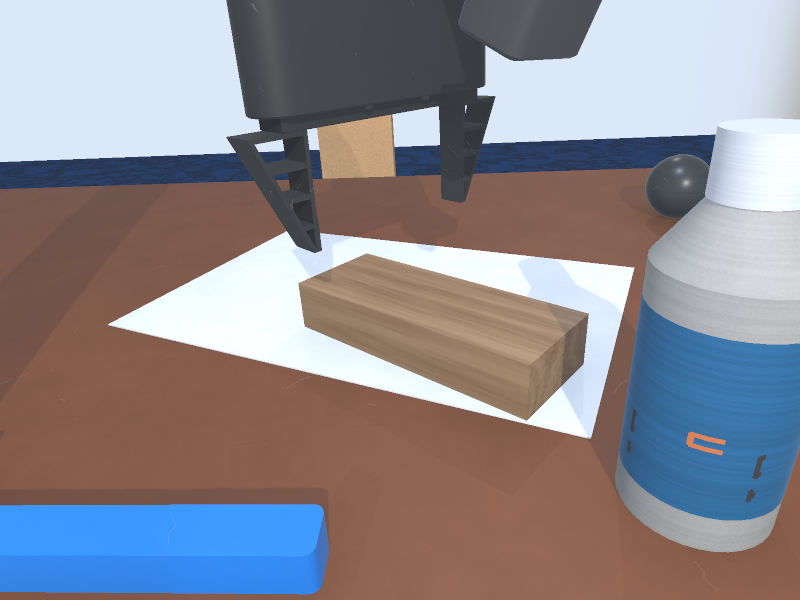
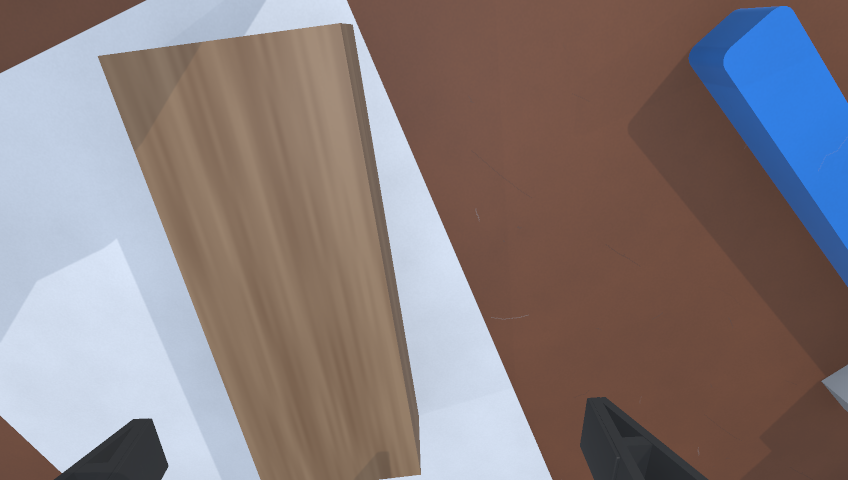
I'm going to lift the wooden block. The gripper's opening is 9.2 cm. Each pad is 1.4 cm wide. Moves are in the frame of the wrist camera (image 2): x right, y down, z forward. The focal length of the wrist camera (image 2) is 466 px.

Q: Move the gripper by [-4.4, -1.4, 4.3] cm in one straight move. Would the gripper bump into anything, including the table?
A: No.

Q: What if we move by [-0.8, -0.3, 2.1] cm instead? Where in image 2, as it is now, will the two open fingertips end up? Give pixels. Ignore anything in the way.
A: [176, 396] and [526, 380]

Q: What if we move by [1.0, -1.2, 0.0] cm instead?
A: [207, 387] and [628, 368]

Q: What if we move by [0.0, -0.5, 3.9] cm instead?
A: [234, 367] and [539, 354]

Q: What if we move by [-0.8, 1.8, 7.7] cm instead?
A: [254, 403] and [495, 392]
